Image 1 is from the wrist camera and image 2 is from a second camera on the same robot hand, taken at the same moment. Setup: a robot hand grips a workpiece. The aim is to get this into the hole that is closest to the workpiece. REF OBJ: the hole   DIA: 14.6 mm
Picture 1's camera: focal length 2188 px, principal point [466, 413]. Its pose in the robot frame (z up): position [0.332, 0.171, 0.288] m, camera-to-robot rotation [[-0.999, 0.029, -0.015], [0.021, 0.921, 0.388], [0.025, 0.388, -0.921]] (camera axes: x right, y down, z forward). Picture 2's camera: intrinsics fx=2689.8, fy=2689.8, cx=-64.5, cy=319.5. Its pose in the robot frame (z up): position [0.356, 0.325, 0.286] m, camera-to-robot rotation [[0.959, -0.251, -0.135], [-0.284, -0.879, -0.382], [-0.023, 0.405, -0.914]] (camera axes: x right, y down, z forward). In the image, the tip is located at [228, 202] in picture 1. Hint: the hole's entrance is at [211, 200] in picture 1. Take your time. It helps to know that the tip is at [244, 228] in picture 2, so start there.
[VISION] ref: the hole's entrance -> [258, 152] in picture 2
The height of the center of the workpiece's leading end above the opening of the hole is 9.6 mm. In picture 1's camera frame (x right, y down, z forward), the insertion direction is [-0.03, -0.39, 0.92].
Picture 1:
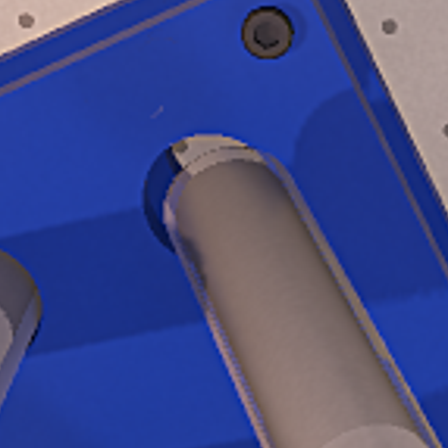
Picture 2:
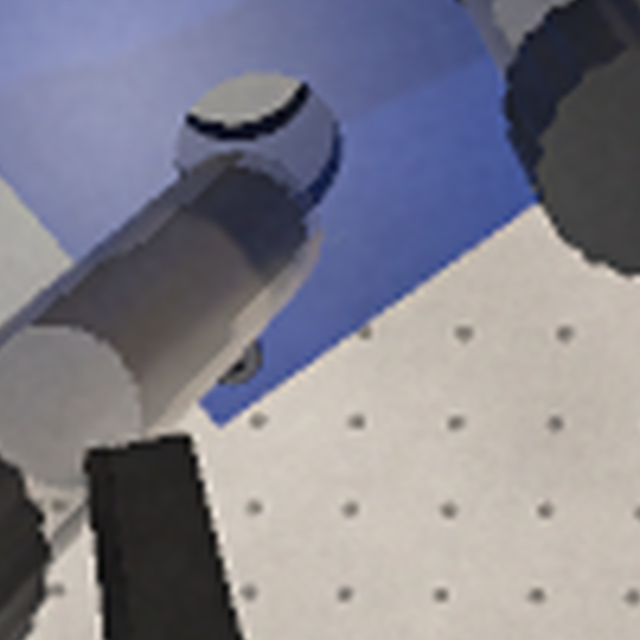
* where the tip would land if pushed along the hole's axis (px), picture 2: [236, 187]
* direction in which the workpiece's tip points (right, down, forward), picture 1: [-0.31, -0.54, 0.78]
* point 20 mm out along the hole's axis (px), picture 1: [194, 260]
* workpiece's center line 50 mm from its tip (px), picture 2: [61, 403]

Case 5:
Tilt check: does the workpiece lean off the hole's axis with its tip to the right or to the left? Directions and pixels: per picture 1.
left

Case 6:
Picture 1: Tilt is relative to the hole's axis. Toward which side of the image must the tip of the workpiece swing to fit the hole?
Right
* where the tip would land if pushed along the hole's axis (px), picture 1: [235, 175]
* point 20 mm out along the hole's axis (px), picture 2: [280, 237]
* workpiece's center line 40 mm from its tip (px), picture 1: [333, 413]

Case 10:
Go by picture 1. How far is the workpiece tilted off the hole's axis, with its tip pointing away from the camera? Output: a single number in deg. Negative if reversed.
-6

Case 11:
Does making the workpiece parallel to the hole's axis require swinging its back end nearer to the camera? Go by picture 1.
yes

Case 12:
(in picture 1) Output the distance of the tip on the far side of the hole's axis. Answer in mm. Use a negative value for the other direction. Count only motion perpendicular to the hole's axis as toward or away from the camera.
-3

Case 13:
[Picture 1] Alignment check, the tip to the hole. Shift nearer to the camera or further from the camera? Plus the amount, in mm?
further, 3 mm

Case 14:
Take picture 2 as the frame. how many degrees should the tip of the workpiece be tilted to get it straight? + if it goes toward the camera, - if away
+12°

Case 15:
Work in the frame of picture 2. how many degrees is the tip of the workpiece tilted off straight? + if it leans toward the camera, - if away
-12°
